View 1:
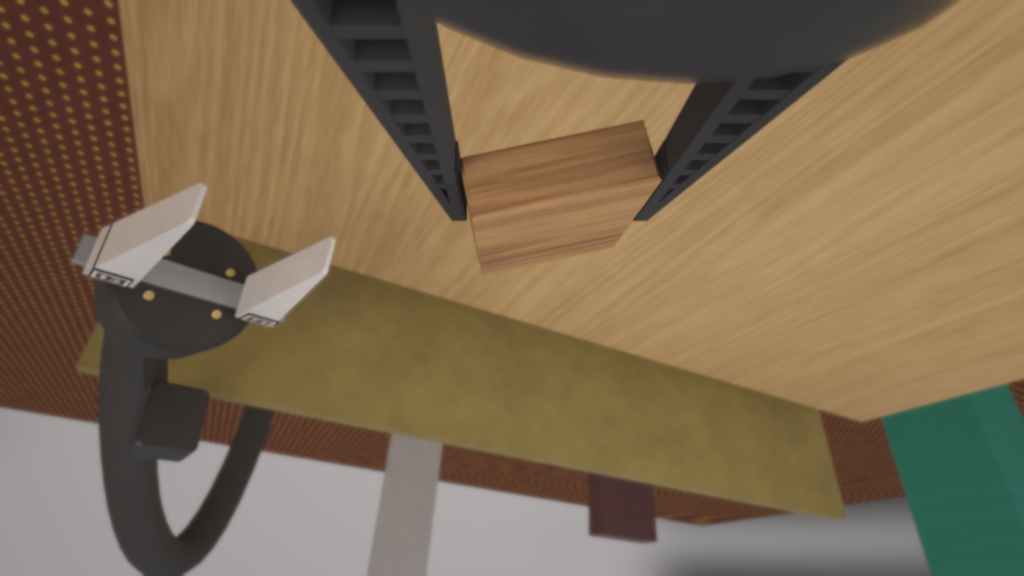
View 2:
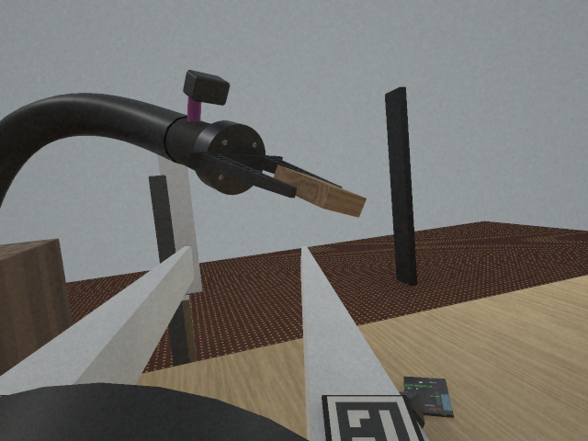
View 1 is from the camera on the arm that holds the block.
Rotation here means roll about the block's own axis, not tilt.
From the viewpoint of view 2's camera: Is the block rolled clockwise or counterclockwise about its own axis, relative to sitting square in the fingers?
clockwise
